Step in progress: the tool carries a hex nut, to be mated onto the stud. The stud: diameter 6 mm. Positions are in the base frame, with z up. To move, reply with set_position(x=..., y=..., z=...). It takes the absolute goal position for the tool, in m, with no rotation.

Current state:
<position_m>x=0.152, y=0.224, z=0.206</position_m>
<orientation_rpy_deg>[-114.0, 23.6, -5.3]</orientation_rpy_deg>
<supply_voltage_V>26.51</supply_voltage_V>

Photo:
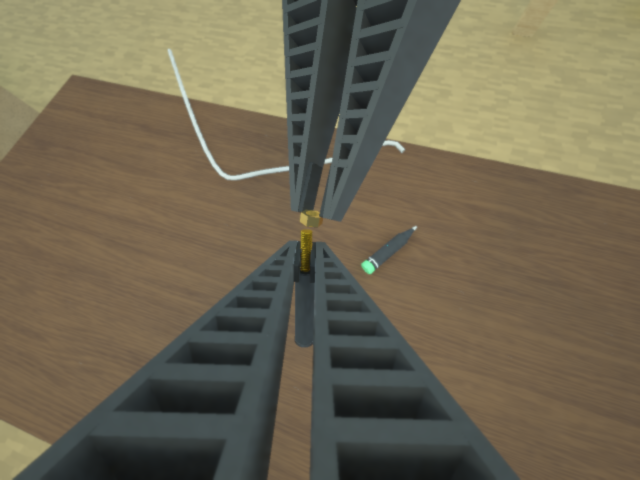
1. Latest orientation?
[-114.0, 23.6, -5.3]
